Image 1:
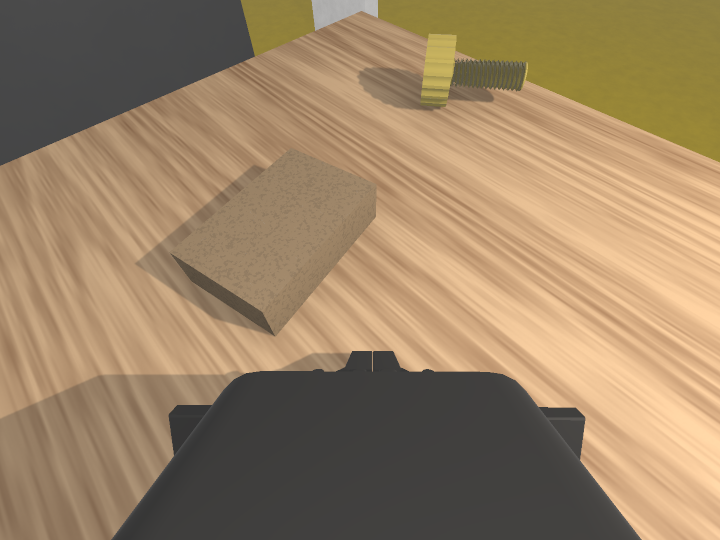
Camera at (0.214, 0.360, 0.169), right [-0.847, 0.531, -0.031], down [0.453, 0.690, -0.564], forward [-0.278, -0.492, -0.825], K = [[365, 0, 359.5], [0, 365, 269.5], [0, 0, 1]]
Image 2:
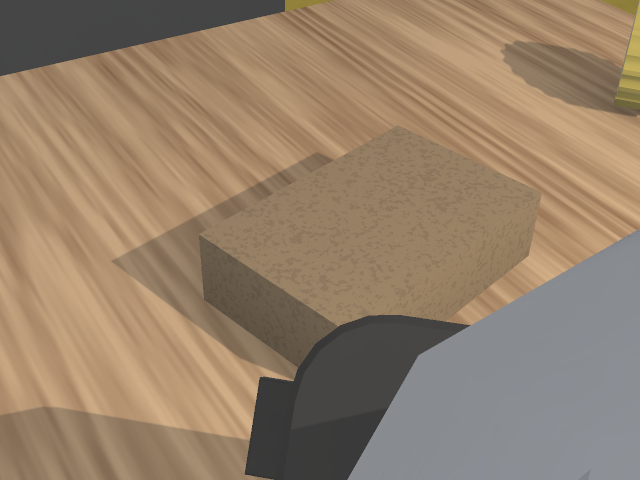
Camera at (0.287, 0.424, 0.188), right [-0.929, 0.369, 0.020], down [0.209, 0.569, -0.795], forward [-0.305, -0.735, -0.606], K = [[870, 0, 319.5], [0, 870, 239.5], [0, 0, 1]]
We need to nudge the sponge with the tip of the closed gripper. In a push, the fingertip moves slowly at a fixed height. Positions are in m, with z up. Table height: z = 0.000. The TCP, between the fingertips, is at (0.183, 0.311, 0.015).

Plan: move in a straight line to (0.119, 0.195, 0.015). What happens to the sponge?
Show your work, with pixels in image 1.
The push goes from (372, 361) to (356, 161).
In image 1, it goes mostly up.
The center of mass is at (284, 232).
The push's line passes right of the center of mass.
Pushing up, right of the center of mass, turns it counterclockwise.
Answer: It slides, and turns counterclockwise by about 25° (seen from above).
